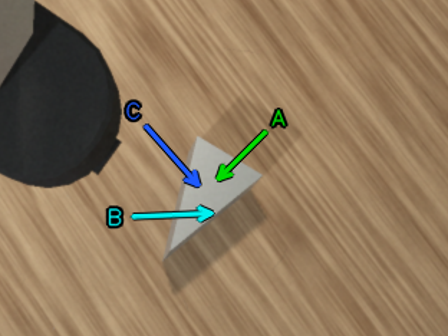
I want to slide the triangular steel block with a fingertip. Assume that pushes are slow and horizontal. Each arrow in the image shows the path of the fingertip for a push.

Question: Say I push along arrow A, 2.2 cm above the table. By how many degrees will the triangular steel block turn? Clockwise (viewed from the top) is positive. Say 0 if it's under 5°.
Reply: 0
